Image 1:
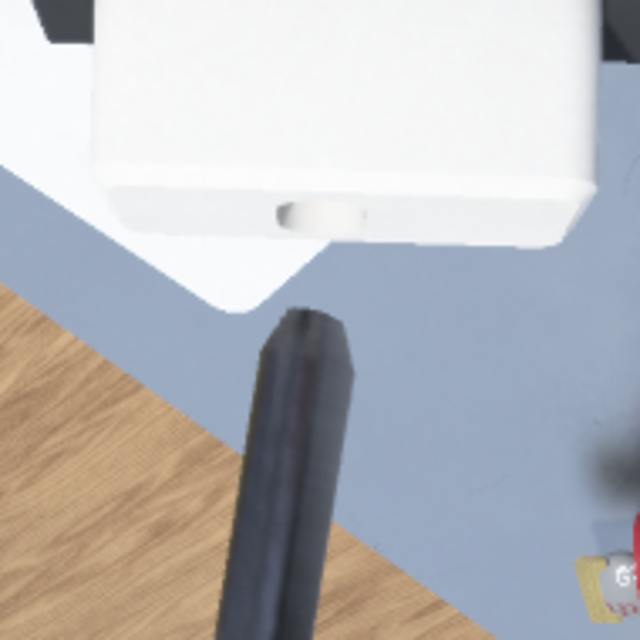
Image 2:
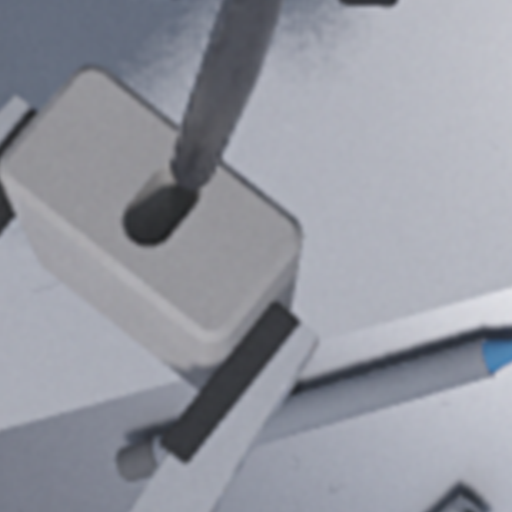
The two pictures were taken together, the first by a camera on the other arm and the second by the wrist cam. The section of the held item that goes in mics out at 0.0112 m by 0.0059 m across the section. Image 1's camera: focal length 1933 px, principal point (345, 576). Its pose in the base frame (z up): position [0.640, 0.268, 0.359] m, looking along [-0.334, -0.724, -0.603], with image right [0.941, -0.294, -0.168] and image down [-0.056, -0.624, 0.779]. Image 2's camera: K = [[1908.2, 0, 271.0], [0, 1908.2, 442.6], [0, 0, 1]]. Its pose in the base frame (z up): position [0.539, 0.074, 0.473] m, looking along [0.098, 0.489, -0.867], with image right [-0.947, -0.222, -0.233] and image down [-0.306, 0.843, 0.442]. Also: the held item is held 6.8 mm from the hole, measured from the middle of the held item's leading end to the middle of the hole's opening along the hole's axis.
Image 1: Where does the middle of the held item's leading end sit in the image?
(316, 316)
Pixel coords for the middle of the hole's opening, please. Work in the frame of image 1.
(321, 217)
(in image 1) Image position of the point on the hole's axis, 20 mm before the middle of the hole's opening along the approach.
(313, 467)
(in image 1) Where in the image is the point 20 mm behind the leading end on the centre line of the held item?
(277, 552)
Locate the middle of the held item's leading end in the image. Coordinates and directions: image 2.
(195, 152)
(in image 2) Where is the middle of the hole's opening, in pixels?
(161, 205)
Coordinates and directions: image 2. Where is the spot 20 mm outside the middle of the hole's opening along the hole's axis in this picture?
(155, 164)
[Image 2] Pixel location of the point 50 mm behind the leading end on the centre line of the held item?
(233, 57)
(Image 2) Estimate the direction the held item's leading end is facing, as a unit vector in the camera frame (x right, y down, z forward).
[-0.12, 0.05, 0.99]
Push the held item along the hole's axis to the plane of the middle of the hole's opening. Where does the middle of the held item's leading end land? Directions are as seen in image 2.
(196, 166)
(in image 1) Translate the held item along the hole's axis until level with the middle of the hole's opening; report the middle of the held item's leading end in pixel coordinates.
(318, 235)
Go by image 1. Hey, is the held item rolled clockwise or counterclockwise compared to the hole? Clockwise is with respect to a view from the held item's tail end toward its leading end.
counterclockwise
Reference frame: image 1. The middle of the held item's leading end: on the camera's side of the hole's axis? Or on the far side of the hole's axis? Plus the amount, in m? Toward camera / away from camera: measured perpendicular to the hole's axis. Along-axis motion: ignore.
far side, 0.0071 m
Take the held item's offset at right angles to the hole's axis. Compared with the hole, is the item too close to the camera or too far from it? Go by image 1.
Too far
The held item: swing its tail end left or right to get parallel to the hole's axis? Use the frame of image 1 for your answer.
right
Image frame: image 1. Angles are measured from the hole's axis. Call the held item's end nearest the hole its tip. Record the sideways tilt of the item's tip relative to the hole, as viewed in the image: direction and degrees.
Right, 7°
